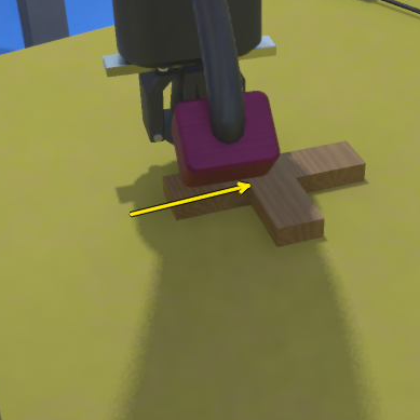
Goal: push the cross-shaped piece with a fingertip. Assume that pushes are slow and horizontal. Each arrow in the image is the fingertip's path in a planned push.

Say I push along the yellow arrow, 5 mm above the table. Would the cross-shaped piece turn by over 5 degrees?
No

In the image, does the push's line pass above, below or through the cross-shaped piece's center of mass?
Through it

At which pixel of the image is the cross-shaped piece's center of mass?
(265, 178)

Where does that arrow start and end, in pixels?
From (131, 214) to (248, 185)
